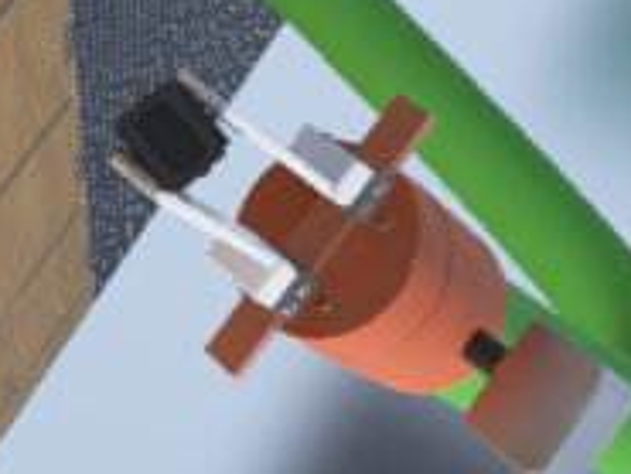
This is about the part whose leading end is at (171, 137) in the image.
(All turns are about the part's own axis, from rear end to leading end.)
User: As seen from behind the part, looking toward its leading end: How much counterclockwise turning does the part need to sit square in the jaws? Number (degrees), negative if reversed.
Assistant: -13
